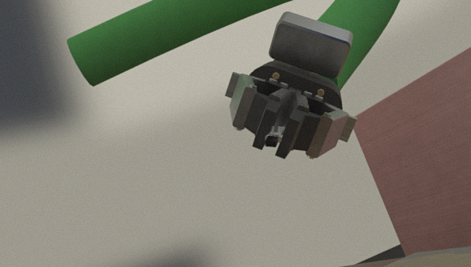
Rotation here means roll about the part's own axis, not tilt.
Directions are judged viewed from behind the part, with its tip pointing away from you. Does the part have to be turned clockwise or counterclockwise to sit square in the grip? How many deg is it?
17.0° counterclockwise

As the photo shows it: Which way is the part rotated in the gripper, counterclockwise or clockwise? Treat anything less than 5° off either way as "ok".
counterclockwise

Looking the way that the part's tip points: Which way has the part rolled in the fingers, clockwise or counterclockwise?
clockwise
